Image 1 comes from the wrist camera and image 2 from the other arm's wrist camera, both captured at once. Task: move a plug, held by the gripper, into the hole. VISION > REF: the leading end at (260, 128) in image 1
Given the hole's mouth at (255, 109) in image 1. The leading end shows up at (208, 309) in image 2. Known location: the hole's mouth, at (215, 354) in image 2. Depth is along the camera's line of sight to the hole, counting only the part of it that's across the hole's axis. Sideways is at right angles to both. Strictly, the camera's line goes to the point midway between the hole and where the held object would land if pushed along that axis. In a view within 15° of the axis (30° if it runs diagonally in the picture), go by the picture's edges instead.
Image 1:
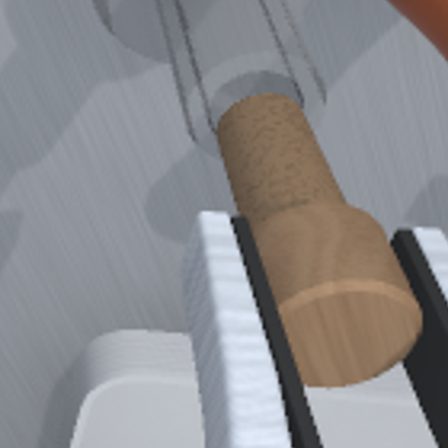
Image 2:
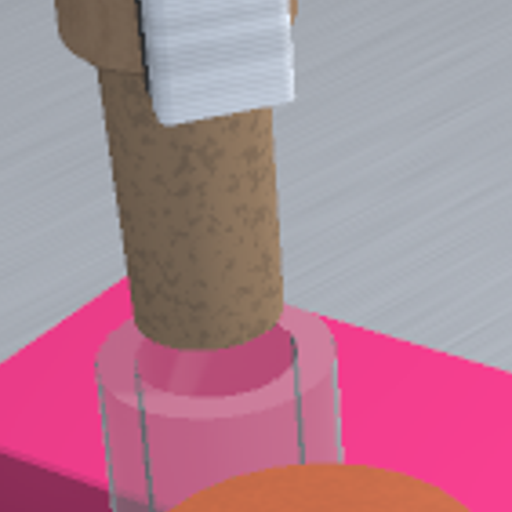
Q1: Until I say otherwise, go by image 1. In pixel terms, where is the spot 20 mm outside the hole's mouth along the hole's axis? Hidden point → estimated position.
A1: (282, 190)
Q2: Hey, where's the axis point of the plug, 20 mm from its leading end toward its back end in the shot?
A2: (293, 215)
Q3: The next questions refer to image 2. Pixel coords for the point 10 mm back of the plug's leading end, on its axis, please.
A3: (198, 211)
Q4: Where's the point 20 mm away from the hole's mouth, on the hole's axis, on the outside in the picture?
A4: (197, 152)
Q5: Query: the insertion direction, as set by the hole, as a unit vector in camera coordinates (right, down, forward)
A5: [0.08, 0.84, 0.54]
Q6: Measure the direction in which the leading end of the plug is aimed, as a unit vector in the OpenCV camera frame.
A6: [0.09, 0.82, 0.57]
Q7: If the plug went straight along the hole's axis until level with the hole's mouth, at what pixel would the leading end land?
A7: (212, 354)
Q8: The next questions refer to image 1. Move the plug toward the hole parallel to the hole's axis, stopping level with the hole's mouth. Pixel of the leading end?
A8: (254, 110)
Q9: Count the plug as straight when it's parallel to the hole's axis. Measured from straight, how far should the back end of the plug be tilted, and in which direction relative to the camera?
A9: 2°, toward the camera
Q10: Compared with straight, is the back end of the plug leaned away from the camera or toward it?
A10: Away from the camera
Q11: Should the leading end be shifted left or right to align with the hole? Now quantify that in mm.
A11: 0.2 mm right
